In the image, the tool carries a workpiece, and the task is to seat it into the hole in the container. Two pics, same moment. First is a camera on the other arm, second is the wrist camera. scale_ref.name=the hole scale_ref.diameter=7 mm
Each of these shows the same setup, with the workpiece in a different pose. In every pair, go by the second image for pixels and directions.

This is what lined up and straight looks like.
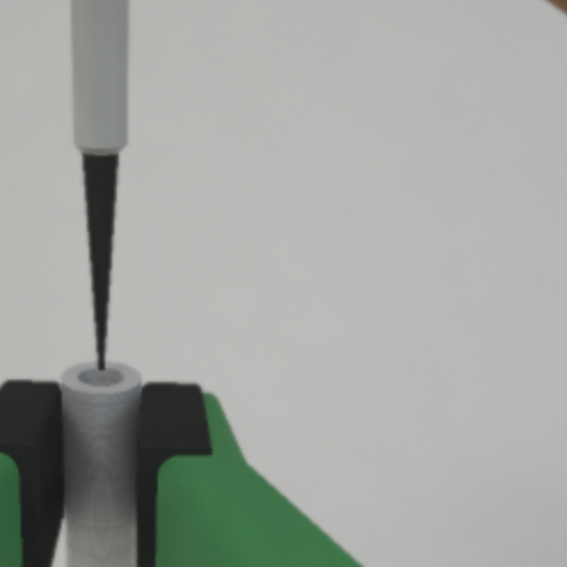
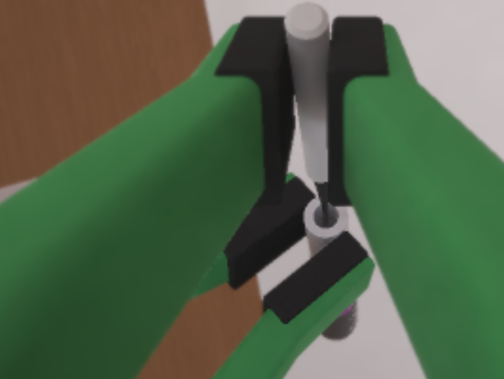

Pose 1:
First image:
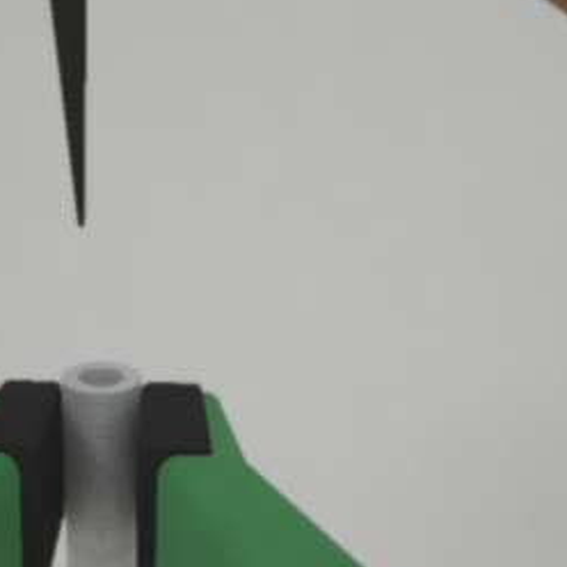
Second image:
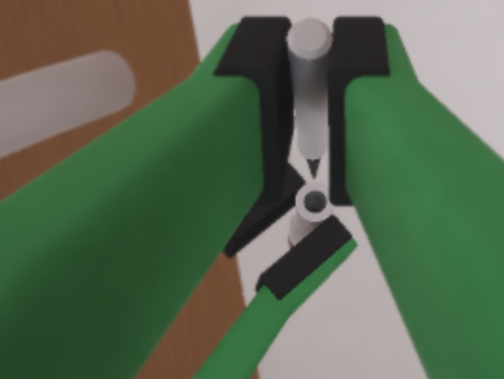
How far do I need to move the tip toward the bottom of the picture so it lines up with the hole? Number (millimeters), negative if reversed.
3
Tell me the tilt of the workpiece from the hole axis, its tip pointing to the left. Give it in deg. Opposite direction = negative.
-1.8
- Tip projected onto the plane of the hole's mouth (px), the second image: (312, 192)
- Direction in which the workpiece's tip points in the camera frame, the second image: [-0.06, 0.35, 0.93]
